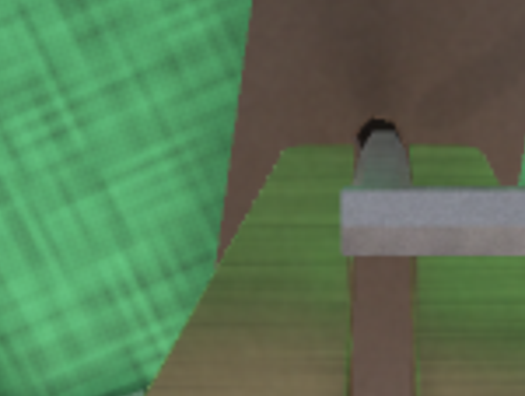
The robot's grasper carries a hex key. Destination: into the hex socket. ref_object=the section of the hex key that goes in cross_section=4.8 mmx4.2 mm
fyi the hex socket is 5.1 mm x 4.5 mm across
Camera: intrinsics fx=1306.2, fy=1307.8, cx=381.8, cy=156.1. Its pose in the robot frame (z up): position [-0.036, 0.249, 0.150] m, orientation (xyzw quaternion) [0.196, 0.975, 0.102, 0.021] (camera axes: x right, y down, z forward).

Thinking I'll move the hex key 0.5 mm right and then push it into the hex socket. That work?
Not yet. That move goes the wrong way. Tilt the hex key's rear end 7 deg toward the bottom of the picture, pivoting on its tip. Turn it 9 deg clockwise, as seen from its rear end. Move the hex key 0.5 mm left. Then guide it straight in.

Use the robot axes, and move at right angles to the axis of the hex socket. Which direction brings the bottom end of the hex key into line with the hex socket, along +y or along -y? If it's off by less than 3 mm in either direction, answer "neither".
neither

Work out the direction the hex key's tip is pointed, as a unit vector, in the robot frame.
[0.04, 0.12, -0.99]

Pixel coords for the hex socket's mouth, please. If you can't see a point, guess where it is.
x=378, y=139

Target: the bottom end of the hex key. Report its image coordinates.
x=383, y=151

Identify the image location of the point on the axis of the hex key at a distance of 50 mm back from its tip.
x=380, y=207

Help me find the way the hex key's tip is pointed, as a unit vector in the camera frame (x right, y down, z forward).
[0.00, -0.08, 1.00]

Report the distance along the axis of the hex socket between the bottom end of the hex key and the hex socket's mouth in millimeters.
Hard to tell when looking along the axis: about 0 to 7 mm. A side view would help.

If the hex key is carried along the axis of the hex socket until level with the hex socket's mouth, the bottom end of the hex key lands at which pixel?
x=383, y=143
